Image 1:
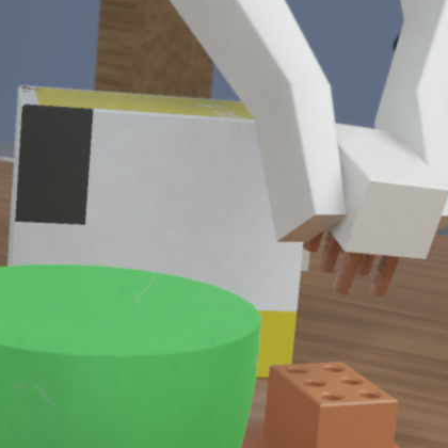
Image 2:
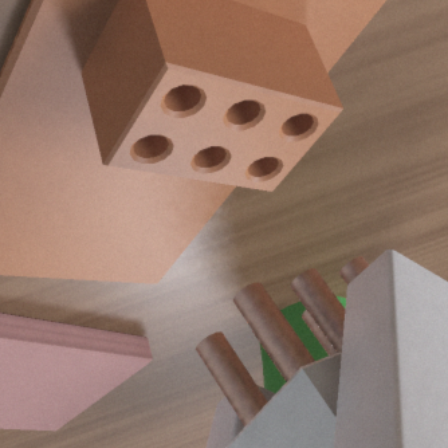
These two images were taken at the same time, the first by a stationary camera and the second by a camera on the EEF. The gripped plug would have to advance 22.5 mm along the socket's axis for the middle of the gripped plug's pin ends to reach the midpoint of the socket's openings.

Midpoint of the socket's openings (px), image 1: (332, 381)
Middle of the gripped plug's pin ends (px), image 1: (343, 270)
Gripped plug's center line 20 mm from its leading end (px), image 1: (374, 177)
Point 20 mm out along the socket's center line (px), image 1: (342, 282)
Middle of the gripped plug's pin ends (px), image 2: (283, 301)
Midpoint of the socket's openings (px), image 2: (227, 138)
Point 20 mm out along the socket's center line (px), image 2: (276, 281)
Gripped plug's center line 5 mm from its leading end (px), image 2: (310, 340)
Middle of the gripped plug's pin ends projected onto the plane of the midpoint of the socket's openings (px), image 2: (227, 139)
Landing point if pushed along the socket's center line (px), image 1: (331, 381)
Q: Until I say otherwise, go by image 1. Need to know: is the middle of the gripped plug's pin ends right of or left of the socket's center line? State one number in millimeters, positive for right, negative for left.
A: 0
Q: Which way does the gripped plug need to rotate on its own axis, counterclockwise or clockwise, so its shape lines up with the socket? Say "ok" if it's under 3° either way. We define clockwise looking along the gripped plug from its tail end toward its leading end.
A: ok
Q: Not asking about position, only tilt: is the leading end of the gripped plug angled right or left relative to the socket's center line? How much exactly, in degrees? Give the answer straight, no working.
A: Left, 11.9°
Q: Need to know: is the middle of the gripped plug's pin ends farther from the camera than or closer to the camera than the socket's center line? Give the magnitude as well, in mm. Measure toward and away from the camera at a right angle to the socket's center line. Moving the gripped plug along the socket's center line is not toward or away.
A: 0 mm
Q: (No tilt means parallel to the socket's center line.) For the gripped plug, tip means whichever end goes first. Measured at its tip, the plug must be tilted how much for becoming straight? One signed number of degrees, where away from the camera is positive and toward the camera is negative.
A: -11.9°
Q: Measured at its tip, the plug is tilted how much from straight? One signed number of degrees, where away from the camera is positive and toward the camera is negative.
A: +11.9°
